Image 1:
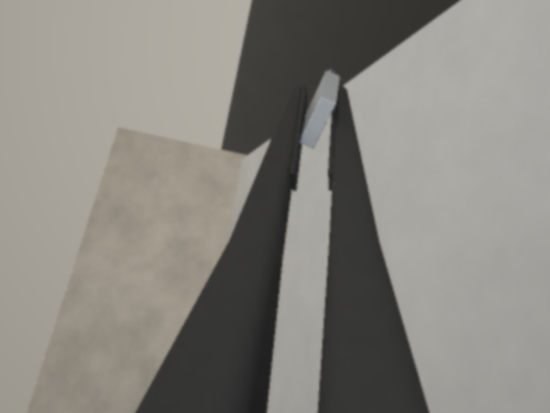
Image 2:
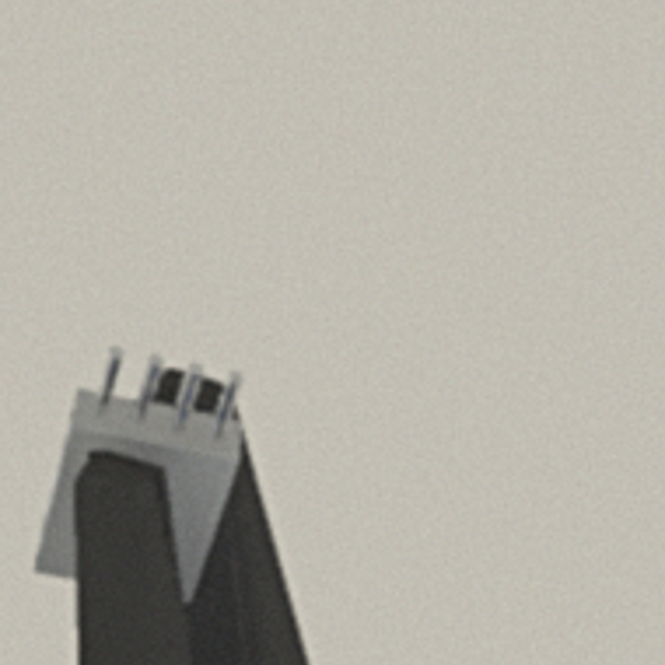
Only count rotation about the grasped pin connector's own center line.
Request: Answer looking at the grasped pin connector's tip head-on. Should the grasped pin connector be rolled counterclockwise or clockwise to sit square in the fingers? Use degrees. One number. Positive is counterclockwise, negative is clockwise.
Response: -25
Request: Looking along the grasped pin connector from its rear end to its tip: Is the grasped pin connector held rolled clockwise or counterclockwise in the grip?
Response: clockwise
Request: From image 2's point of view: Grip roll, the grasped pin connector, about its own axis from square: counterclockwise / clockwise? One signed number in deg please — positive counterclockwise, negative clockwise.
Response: +25
